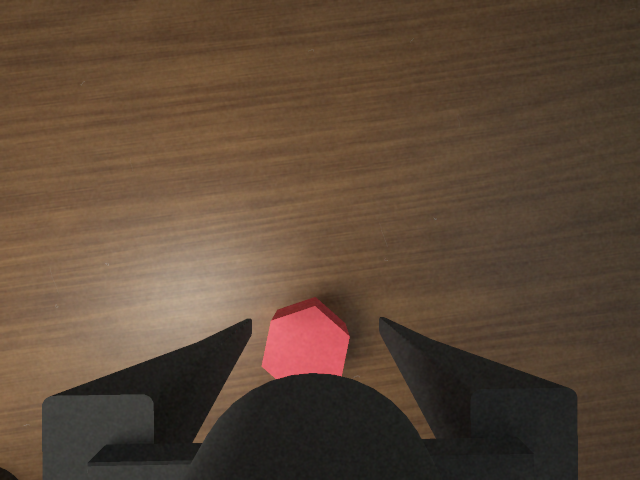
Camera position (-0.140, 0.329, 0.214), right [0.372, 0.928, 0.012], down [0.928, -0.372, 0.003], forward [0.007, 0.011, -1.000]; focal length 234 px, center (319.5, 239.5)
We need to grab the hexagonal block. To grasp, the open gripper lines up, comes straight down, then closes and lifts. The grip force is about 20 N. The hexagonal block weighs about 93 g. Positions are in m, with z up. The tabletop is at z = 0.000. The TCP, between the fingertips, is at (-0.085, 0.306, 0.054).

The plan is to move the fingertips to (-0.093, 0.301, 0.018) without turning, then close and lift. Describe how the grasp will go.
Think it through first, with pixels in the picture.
Open fingertips: (255, 304) and (359, 302)
Their height above the table: 0.018 m
Way in: clear.
The fingers overlap it by 0.011 m from their tips.
They meet a corner or a slope.
That's too steep for friction to hold.
Answer: It slips out as the fingers close.

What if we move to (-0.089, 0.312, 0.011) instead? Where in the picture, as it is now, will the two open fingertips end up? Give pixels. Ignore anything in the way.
(270, 301) and (370, 300)

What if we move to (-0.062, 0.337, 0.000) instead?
(309, 315) and (403, 314)

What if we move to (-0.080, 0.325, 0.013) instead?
(287, 305) and (388, 304)

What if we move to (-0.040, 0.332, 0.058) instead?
(312, 376) and (442, 374)

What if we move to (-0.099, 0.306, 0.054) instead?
(244, 308) and (372, 307)

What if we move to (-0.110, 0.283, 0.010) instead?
(230, 291) and (330, 290)

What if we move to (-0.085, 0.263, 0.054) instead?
(193, 350) and (321, 348)

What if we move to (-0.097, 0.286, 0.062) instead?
(213, 325) and (347, 324)
